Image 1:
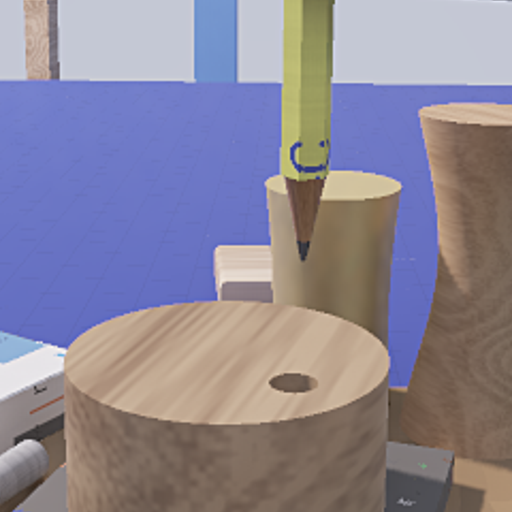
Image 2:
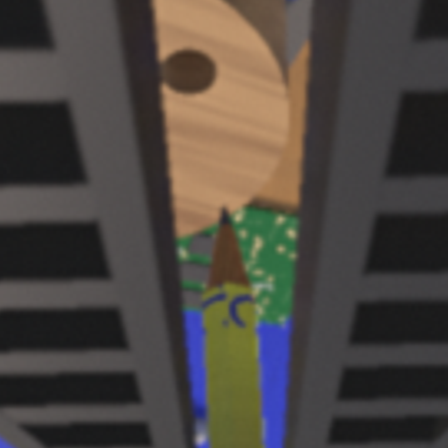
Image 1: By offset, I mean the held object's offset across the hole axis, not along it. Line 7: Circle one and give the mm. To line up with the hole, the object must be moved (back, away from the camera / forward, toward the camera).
Back, away from the camera, 6.0 mm
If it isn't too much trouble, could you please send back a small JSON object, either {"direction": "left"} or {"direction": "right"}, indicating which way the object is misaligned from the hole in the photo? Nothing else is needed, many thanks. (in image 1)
{"direction": "right"}
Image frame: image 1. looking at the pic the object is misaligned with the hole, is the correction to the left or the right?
to the left
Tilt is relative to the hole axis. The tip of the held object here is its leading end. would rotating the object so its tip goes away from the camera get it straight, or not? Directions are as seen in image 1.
no
